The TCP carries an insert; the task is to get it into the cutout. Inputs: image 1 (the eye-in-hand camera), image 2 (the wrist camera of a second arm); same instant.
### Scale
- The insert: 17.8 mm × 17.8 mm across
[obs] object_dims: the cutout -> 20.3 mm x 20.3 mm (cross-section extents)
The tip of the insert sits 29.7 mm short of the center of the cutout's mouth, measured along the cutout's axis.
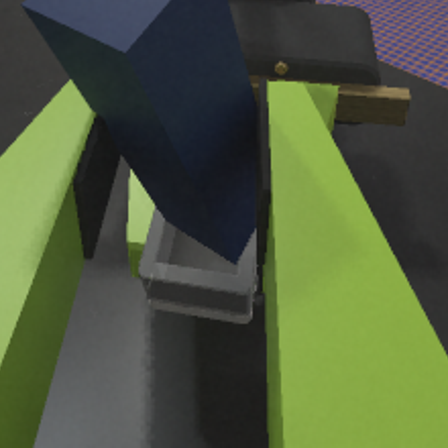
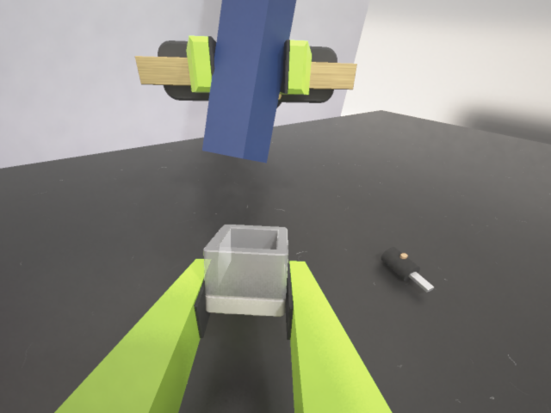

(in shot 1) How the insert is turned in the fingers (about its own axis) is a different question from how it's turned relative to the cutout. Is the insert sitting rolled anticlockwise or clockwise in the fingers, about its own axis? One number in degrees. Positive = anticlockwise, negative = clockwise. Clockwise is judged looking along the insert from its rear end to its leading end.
-30
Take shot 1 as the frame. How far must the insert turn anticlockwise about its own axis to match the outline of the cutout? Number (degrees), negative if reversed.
23
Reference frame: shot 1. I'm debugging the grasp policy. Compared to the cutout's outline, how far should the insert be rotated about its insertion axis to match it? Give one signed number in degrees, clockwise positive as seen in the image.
-23°
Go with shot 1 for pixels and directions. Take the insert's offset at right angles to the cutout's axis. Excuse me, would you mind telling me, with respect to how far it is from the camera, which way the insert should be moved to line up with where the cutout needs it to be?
Farther from the camera
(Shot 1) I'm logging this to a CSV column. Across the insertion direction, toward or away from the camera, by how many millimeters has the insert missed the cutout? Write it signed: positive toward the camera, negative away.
8.4
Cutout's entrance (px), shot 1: [204, 225]
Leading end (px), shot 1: [222, 203]
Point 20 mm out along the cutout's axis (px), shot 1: [199, 190]
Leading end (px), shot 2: [236, 157]
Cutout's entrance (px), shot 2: [250, 236]
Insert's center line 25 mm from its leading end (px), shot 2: [247, 88]
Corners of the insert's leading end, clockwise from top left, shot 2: [202, 150], [230, 156], [266, 163], [242, 158]
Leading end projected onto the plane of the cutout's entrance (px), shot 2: [236, 230]
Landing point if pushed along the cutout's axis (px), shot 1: [227, 257]
